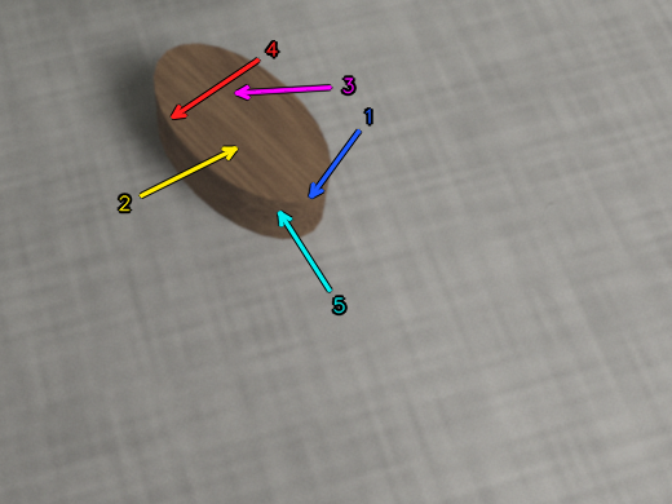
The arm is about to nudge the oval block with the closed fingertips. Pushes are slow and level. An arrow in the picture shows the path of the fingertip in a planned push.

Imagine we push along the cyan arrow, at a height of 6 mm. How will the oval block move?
It slides along with almost no turn.

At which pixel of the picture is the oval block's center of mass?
[240, 140]

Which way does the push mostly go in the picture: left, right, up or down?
up

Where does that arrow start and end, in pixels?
From [329, 290] to [280, 213]
